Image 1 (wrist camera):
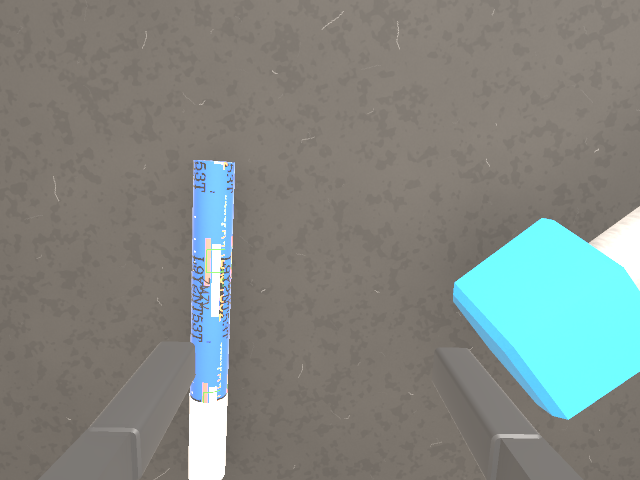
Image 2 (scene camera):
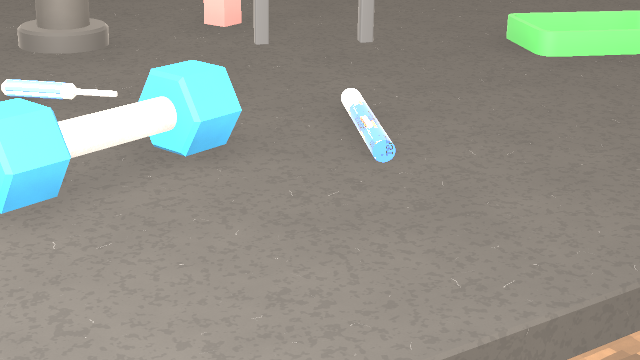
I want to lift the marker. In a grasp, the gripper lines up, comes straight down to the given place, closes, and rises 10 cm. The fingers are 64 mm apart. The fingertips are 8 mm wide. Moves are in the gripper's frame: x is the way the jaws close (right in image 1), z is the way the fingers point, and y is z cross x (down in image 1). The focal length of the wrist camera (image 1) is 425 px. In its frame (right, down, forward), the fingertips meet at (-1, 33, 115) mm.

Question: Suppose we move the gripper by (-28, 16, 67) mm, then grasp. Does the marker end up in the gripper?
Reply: Yes

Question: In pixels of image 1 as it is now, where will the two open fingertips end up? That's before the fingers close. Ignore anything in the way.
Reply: (172, 321) and (322, 324)

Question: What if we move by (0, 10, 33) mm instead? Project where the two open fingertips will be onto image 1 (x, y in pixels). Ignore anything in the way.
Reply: (221, 342) and (404, 346)

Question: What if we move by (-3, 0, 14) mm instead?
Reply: (199, 338) and (410, 343)

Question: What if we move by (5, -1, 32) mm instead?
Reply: (234, 313) and (419, 317)

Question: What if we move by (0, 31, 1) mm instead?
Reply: (199, 460) and (422, 464)
